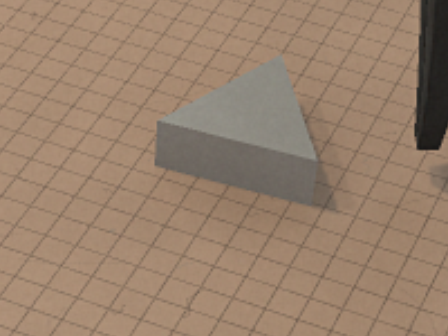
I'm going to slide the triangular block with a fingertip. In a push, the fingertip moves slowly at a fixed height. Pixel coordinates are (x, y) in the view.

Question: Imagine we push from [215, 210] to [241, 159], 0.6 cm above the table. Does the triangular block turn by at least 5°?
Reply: No
